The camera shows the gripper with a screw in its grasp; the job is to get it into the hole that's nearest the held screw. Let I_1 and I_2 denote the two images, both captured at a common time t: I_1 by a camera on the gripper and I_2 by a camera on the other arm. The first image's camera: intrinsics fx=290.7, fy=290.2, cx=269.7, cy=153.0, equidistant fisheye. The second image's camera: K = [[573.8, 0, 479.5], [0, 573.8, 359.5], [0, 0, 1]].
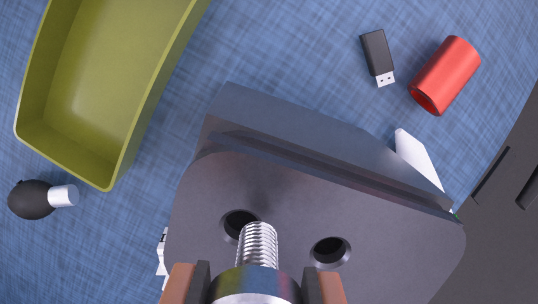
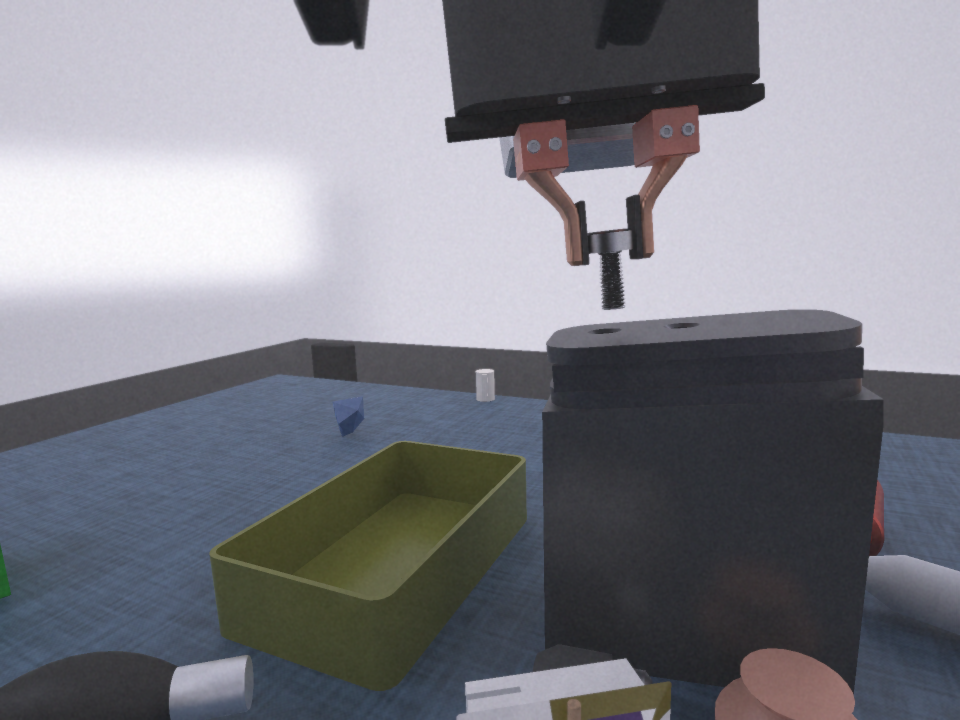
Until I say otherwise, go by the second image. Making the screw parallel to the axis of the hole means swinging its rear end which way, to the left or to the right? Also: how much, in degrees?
0°

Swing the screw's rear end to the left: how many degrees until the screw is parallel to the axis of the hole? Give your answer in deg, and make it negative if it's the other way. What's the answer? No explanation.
0

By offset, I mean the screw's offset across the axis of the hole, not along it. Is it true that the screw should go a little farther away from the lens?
No

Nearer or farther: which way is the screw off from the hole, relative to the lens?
Farther

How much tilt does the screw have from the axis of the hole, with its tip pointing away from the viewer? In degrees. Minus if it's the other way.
0
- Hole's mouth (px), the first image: (241, 228)
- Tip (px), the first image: (258, 235)
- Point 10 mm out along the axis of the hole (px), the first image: (238, 249)
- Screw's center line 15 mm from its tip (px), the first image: (256, 273)
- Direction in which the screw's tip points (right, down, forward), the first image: [0.00, -0.32, 0.95]
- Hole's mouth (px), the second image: (604, 331)
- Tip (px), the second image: (613, 308)
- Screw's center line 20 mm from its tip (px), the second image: (610, 258)
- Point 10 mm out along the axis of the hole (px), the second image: (603, 306)
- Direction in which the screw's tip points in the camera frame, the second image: [0.11, 0.98, 0.18]
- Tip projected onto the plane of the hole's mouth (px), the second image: (615, 328)
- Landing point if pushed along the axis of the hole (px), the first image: (259, 219)
